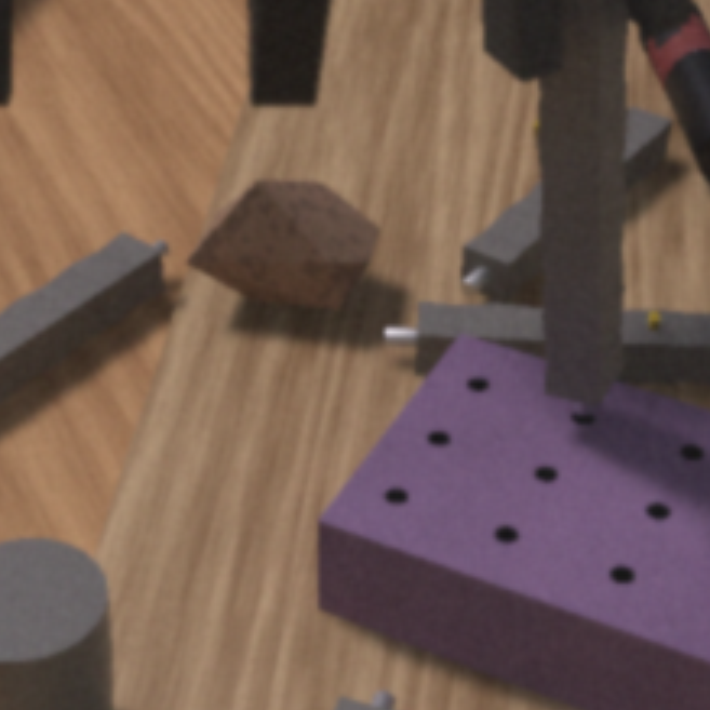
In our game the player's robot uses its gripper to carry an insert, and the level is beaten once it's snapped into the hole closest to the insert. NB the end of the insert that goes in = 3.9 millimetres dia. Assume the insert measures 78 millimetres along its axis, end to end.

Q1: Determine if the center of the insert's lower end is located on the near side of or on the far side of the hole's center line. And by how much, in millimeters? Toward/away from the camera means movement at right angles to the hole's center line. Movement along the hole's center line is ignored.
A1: 0.0 mm

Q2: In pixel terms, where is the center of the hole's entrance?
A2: (582, 417)

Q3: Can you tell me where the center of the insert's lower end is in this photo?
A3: (584, 408)

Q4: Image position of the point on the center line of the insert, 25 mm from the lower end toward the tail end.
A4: (583, 290)

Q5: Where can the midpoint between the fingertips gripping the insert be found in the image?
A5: (586, 38)

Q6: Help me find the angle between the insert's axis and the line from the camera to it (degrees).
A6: 51°

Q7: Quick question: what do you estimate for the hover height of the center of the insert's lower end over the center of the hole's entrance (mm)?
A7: 2.1 mm

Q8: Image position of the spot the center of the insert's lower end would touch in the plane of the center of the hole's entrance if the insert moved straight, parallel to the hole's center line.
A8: (582, 417)

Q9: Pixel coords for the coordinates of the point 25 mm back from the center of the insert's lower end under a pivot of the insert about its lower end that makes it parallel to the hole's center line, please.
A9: (602, 290)
